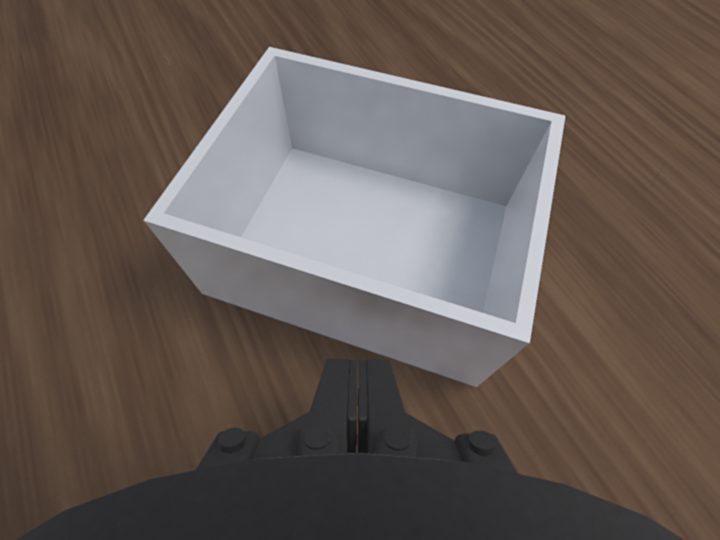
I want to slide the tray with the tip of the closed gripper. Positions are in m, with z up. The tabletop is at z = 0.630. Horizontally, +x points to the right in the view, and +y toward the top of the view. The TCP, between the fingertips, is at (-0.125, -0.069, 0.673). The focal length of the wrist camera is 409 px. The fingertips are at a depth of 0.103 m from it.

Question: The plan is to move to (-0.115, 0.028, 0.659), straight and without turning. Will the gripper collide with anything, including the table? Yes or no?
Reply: Yes
